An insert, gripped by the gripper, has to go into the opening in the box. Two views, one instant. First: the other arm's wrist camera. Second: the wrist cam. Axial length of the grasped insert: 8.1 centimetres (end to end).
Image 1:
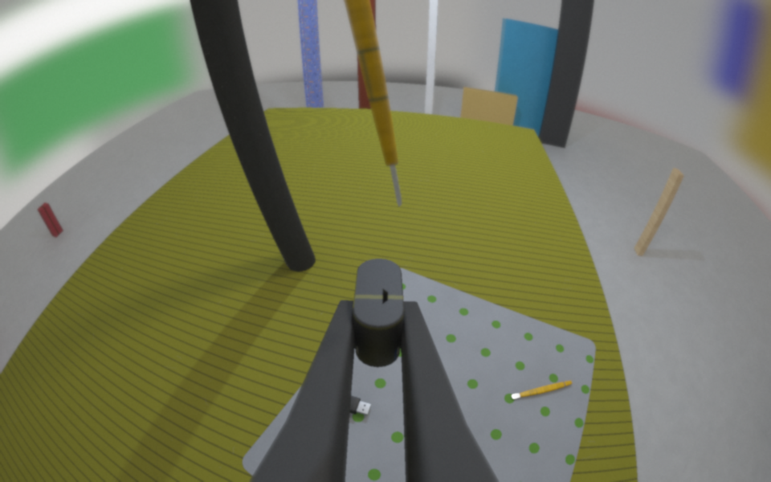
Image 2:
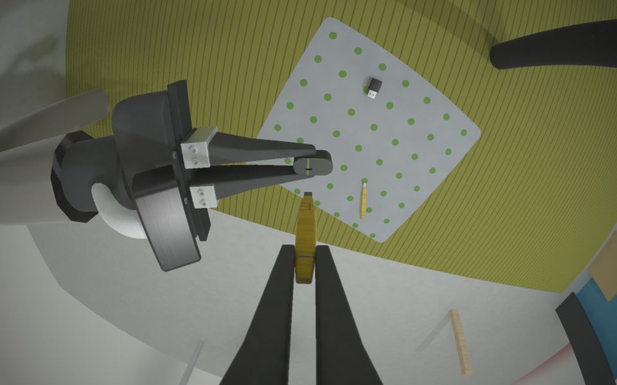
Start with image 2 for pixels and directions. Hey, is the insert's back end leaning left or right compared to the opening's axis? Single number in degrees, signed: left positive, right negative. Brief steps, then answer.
Tip at x=308, y=192
50 mm back along its center line: x=306, y=232
If it were straight, that would be at x=308, y=253
The difference has a component of 1.8 px left
At about 2.44 px/mm, that's 1.8 / 2.44 = 0.7 mm
Its back end leans asin(0.7 / 50) = 1° that way, so its tip points right
Final answer: 1

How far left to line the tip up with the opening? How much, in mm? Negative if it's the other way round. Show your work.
Tip at x=308, y=192, opening at x=308, y=169
Gap along the axis ≈ 25.5 mm
Pushed straight in, it lands at x=308, y=172
Its miss has a component of 0.3 px left
Scale that way ≈ 1.5 px/mm
Offset = 0.3 / 1.5 = 0.2 mm
Final answer: -0.2

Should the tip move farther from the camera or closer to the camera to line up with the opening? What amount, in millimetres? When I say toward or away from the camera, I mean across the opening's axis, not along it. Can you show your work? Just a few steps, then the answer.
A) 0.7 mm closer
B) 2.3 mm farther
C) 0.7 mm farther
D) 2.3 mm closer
Image 2: tip at x=308, y=192, opening at x=308, y=169
Image 1: tip at x=399, y=202, opening at x=385, y=296
Let g be the gap along the axis, d the offset away from image 2's camera, and s the offset to the right in image 2
s ≈ -0.2 mm
In image 2 it looks 13.3 mm out along the axis: 0.44 g + 0.9 d = 13.3
In image 1 it looks 18.8 mm out along the axis: 0.74 g + 0.03 d + 0.67 s = 18.8
Solving: g = 25.5 mm, d = 2.3 mm
Final answer: D

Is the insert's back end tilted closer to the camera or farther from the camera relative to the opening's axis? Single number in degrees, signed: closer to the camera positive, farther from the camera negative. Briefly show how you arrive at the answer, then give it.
If it were straight, the insert would be seen about 31° from end-on
It's seen about 19° from end-on
Its back end leans 31 - 19 = 12° closer to the camera, so its tip points farther from the camera
Final answer: 12
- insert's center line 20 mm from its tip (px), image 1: x=380, y=106
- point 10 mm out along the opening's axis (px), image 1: x=386, y=263
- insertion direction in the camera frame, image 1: [-0.02, 0.84, 0.54]
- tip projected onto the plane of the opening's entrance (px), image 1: x=394, y=296

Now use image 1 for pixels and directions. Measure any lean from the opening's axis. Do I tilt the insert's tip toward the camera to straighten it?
Yes.

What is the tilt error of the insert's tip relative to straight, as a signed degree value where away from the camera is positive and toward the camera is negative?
+2°
